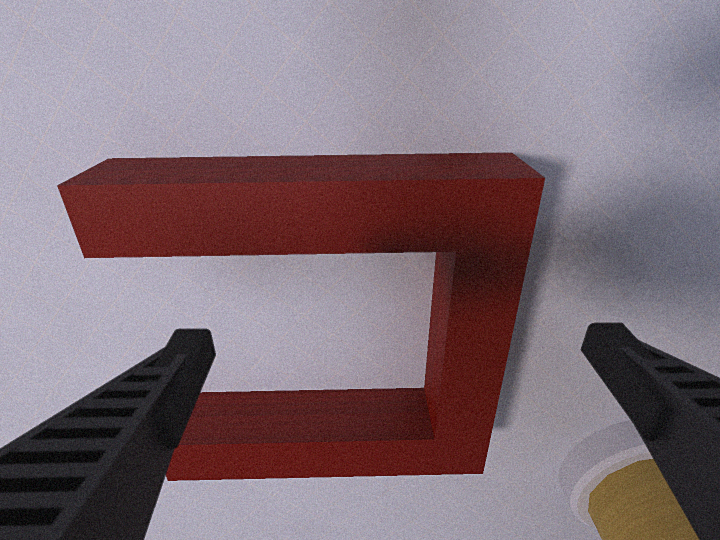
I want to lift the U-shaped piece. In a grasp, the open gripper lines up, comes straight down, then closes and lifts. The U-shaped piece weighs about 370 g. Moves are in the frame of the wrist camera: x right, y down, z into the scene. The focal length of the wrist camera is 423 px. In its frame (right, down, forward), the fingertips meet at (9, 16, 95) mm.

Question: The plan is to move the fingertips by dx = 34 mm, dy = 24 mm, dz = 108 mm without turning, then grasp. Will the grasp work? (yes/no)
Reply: yes

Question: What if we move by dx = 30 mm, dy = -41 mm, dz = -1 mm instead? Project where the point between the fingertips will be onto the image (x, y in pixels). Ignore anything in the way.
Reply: (534, 154)

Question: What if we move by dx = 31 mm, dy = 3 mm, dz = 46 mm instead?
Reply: (480, 326)

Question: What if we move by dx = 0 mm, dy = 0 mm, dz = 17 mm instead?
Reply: (393, 328)

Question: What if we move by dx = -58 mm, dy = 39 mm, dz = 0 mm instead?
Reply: (143, 511)

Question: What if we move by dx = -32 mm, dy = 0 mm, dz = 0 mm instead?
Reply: (257, 339)

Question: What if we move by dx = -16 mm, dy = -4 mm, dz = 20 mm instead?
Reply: (332, 311)

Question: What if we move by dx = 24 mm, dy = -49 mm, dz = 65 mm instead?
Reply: (448, 180)

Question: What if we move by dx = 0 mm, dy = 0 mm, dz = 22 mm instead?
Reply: (393, 326)
